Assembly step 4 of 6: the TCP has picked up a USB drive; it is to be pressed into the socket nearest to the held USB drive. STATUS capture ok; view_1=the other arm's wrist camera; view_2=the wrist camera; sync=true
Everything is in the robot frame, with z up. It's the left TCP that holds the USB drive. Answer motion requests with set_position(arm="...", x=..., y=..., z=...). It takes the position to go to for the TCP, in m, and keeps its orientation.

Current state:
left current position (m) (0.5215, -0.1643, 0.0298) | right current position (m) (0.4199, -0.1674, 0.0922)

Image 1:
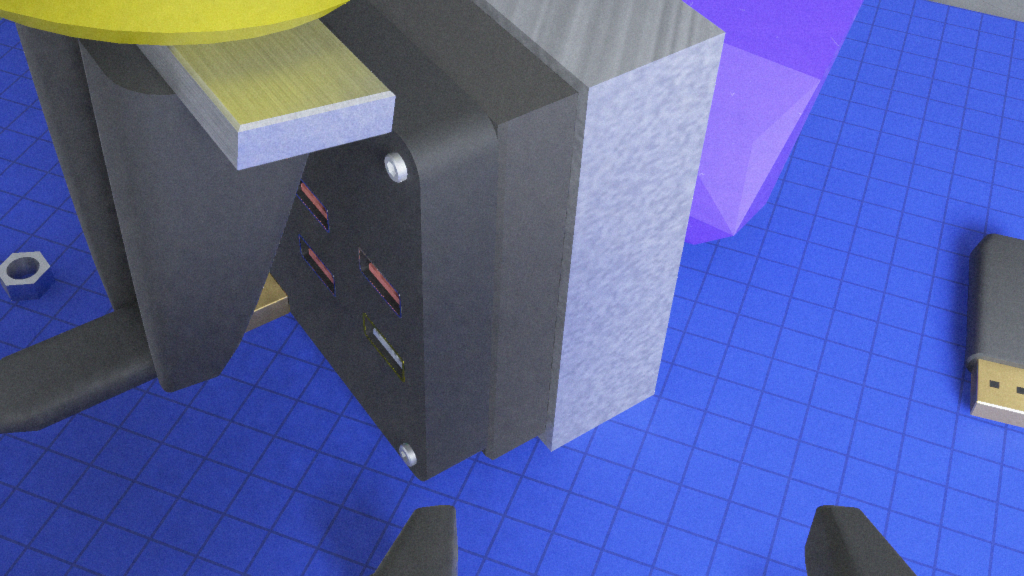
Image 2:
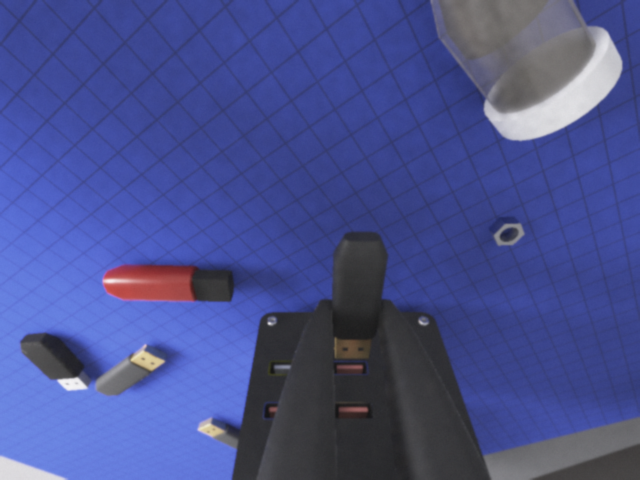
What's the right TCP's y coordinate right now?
-0.1674
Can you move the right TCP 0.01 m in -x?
set_position(arm="right", x=0.4099, y=-0.1674, z=0.0922)
